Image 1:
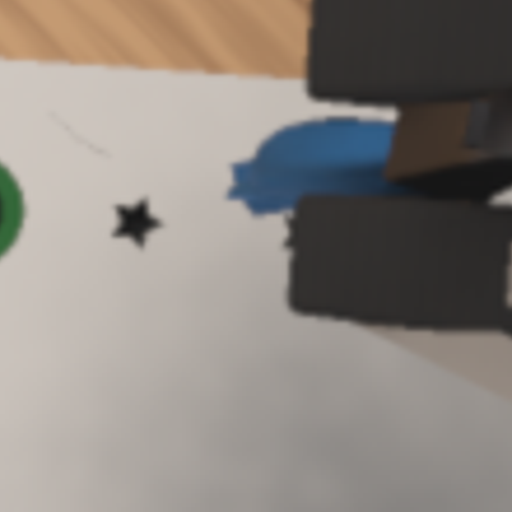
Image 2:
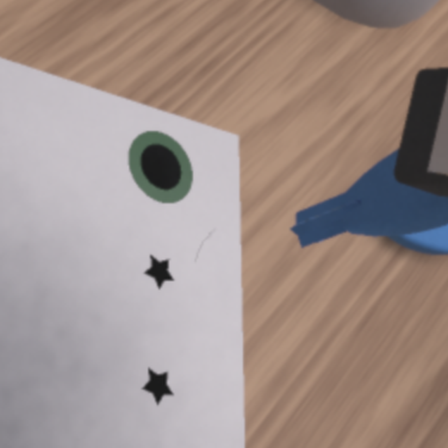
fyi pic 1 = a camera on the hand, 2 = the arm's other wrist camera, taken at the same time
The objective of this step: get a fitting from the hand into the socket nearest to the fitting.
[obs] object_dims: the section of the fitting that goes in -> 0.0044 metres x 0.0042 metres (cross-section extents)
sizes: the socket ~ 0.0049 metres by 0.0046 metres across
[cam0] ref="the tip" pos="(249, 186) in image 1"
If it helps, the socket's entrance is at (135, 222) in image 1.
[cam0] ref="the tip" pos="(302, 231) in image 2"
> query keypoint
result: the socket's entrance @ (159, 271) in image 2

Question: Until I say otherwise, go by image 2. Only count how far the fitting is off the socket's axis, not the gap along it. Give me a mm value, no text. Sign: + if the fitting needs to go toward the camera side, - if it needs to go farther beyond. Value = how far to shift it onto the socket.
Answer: 2.4
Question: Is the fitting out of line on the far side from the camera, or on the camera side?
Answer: On the far side from the camera, 2.4 mm.
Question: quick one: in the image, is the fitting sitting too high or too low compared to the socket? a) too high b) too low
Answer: b
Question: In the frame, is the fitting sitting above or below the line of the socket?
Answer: Below
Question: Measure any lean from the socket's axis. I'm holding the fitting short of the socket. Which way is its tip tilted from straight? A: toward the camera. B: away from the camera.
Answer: A
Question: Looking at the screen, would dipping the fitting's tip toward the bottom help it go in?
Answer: Yes
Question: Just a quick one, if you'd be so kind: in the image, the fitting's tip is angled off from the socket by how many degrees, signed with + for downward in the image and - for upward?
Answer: -2.3°
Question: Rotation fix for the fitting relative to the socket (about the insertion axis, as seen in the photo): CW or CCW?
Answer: CCW
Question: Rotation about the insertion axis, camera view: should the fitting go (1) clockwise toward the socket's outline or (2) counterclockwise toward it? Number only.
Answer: 2
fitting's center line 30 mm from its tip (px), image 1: (435, 152)
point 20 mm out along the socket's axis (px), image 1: (210, 230)
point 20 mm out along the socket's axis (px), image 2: (254, 225)
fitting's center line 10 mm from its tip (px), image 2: (369, 204)
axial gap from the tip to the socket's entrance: 24.3 mm
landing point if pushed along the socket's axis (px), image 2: (181, 285)
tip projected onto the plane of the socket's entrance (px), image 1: (151, 183)
